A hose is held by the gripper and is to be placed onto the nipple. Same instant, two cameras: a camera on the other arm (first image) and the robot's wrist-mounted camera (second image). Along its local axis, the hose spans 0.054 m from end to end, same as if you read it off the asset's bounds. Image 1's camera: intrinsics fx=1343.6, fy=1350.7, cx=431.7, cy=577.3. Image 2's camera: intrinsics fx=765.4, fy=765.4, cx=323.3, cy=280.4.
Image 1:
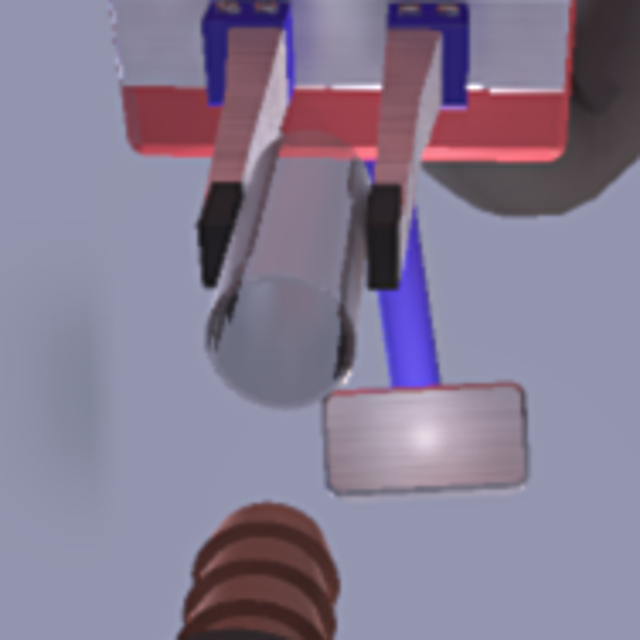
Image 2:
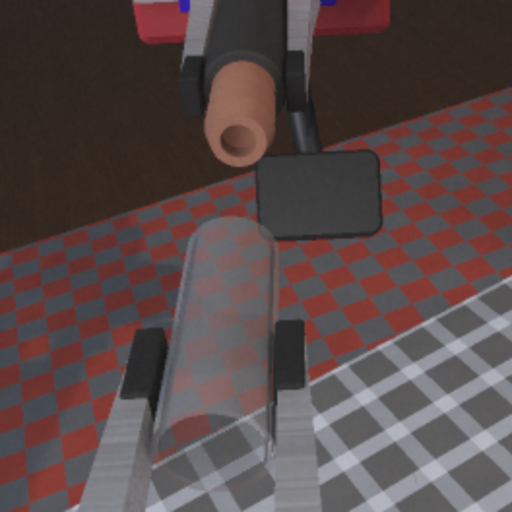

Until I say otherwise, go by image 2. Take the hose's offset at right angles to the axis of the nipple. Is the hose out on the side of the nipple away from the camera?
Yes

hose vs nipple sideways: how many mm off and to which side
2 mm, right

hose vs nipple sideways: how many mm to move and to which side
2 mm, left

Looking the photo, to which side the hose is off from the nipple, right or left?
Right
